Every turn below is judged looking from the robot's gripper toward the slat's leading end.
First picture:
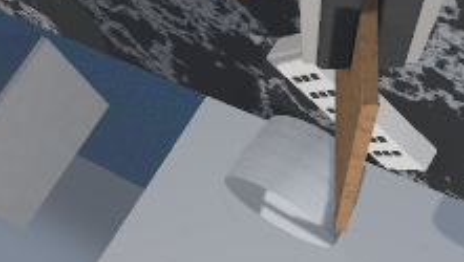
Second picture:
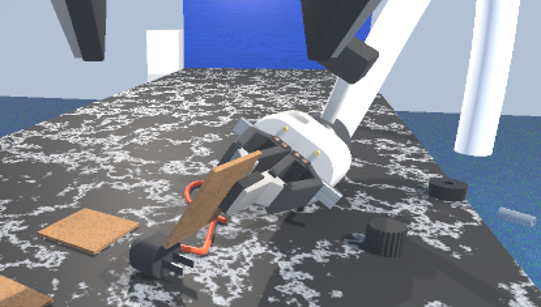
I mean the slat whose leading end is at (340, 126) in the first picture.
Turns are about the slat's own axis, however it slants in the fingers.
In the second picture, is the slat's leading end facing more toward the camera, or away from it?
Toward
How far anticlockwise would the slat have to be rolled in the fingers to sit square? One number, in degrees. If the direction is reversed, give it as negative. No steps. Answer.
2
